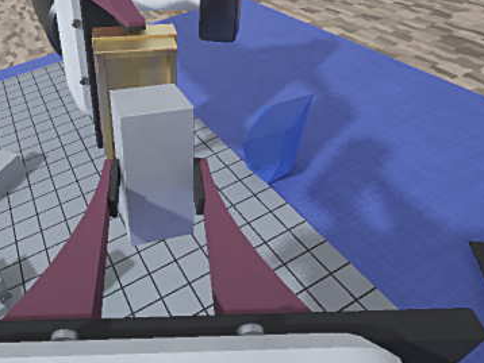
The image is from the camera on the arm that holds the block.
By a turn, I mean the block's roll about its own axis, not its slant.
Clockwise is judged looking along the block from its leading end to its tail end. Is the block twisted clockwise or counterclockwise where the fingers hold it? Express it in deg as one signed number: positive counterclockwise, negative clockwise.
-1.6
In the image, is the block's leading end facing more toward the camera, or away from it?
away
